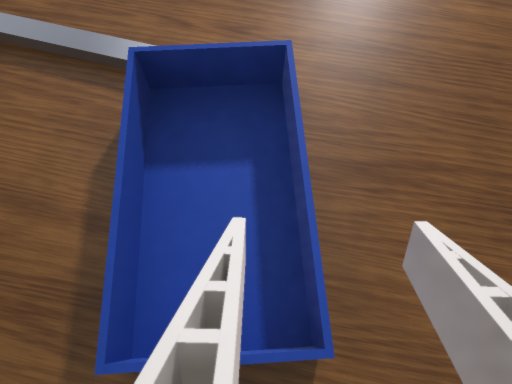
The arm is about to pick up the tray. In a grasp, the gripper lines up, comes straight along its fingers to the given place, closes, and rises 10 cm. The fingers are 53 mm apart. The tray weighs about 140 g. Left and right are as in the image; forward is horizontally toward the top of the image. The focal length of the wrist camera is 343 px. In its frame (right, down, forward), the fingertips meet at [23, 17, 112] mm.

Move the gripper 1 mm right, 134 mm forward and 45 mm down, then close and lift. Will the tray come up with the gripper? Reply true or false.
false

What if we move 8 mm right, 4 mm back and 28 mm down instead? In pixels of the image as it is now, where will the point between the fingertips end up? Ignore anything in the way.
[333, 269]

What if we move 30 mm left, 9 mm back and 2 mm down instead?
[234, 271]

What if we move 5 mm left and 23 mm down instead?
[303, 257]

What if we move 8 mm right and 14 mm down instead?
[340, 250]

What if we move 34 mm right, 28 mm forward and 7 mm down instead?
[406, 175]

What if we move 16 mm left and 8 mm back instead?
[279, 267]

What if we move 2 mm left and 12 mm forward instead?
[317, 207]

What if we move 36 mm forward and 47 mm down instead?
[302, 194]
